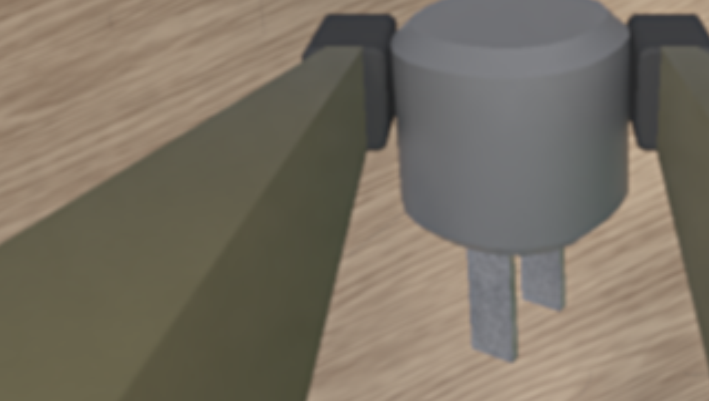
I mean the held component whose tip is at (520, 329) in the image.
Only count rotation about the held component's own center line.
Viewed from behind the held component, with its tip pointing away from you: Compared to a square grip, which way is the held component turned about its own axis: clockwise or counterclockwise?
Clockwise
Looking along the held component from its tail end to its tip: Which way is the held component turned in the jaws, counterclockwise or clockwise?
Clockwise
